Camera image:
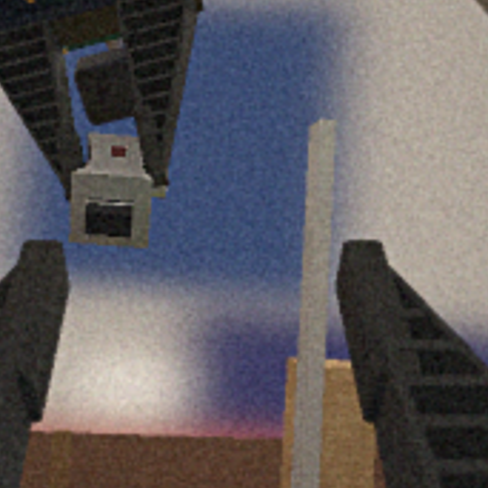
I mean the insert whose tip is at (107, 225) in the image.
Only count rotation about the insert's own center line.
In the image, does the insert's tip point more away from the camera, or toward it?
toward

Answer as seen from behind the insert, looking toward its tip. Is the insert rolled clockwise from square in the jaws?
no

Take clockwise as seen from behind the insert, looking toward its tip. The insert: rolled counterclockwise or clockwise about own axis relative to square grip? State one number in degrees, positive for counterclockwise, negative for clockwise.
19.7

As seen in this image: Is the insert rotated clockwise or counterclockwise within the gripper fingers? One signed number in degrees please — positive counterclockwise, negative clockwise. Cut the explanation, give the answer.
-19.7
